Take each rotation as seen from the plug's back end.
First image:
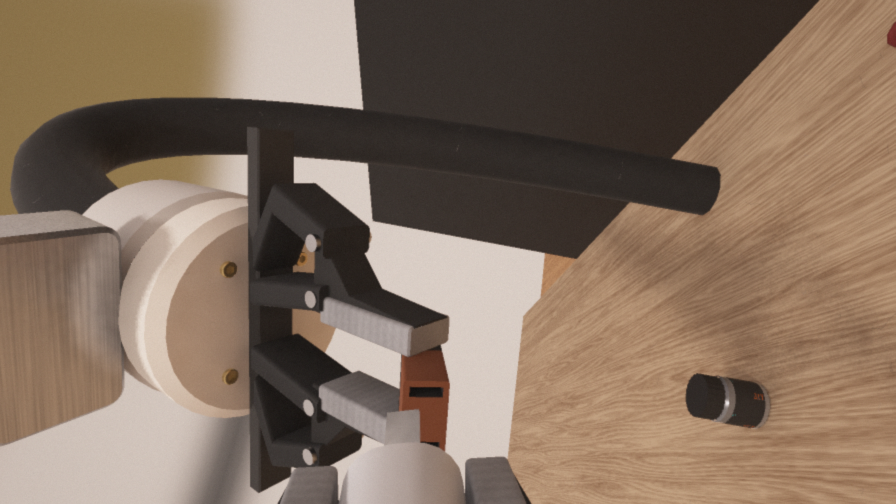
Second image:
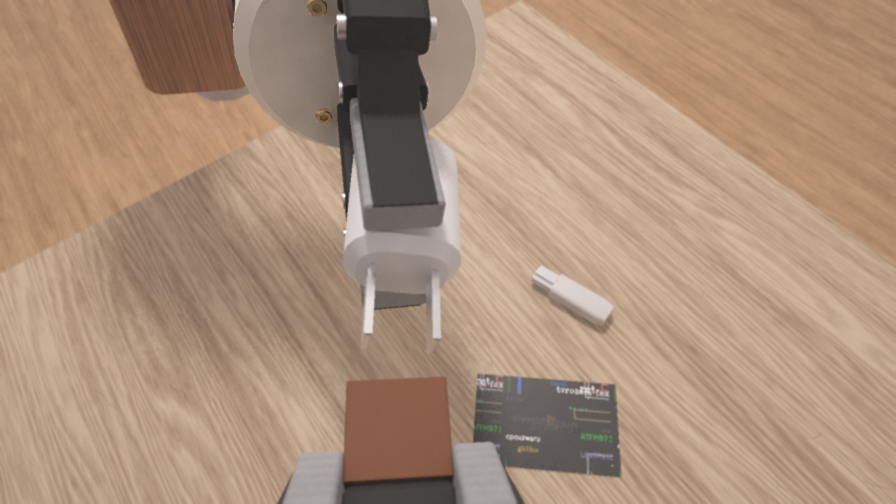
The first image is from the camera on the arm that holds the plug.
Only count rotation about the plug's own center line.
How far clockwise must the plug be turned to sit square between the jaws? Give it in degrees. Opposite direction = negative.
5.1
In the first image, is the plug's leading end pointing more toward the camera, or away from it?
away
